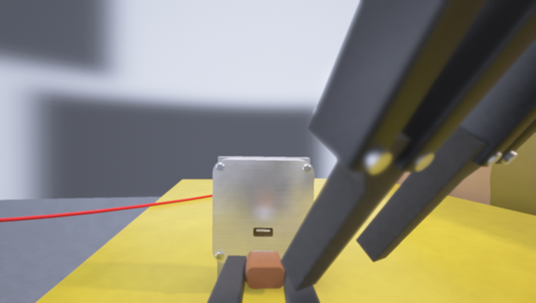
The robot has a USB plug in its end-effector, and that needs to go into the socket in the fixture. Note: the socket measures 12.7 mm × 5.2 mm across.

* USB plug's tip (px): (262, 255)
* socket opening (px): (263, 232)
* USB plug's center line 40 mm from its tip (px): (265, 277)
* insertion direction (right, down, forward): [-0.01, -0.03, 1.00]
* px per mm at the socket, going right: 1.4
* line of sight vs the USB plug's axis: 12.3 degrees
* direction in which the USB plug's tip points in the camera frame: [-0.05, 0.17, 0.98]
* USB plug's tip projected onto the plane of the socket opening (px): (263, 232)

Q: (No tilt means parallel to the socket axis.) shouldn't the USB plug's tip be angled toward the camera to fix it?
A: yes

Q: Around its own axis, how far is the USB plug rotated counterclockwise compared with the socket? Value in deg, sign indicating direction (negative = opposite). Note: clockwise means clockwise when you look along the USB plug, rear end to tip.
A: 0.0

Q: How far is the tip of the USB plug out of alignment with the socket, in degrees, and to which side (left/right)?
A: 2.1 degrees, left
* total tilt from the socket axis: 11.5 degrees
